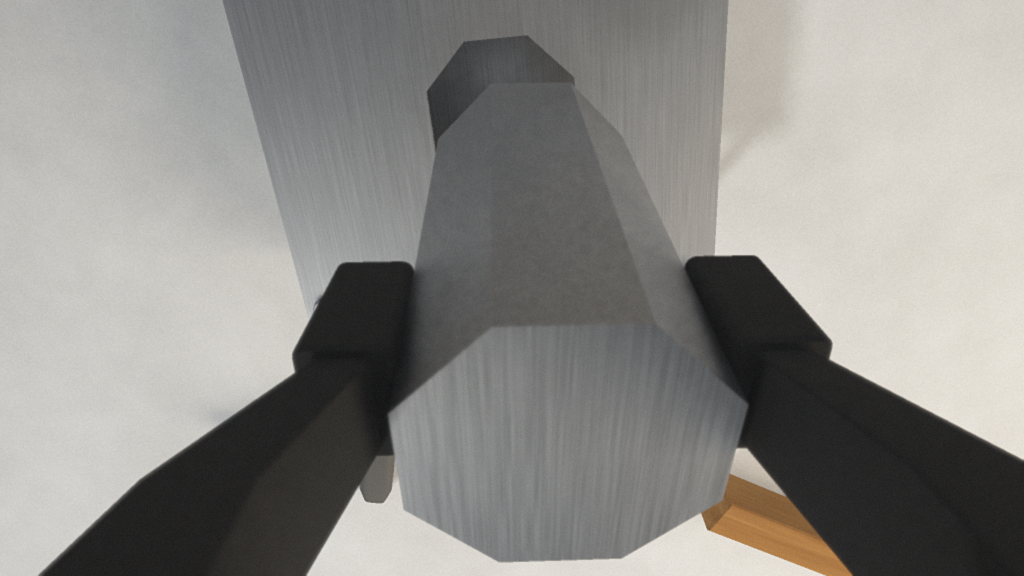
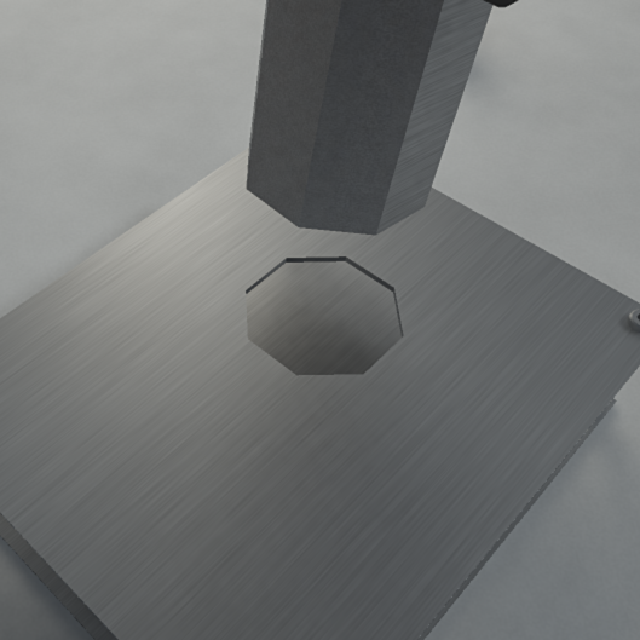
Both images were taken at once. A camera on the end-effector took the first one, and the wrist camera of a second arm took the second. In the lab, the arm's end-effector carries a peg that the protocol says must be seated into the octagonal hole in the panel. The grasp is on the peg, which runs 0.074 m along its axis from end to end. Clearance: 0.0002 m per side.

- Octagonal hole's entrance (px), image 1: (503, 115)
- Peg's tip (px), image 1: (529, 172)
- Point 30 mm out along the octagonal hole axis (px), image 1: (503, 147)
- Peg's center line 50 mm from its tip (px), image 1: (549, 324)
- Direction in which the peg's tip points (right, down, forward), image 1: [-0.03, -0.56, 0.83]
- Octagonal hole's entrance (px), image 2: (322, 312)
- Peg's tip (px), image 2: (334, 175)
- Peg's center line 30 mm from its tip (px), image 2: (366, 32)
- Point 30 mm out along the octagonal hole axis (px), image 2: (336, 219)
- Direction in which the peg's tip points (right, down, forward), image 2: [-0.07, 0.65, 0.75]
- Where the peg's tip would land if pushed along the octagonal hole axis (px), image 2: (318, 292)
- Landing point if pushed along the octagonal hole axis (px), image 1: (523, 130)
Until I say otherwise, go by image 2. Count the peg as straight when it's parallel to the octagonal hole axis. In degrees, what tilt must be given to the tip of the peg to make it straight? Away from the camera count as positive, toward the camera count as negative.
+5.9°
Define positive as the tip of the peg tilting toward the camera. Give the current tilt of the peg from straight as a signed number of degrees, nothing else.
5.9
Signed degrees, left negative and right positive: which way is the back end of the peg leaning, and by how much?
+4.0°
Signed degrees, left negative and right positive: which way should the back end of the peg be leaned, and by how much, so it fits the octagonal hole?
-4.0°
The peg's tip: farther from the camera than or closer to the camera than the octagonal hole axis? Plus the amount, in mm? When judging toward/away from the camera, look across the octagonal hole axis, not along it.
Farther, 6.1 mm
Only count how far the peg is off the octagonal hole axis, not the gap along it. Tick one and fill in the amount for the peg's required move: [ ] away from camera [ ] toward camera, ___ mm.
Toward camera, 6.1 mm
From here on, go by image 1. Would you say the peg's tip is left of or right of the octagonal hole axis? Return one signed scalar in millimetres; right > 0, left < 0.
5.2
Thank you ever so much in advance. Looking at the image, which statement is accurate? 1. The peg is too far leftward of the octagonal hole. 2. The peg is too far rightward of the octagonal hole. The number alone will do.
2
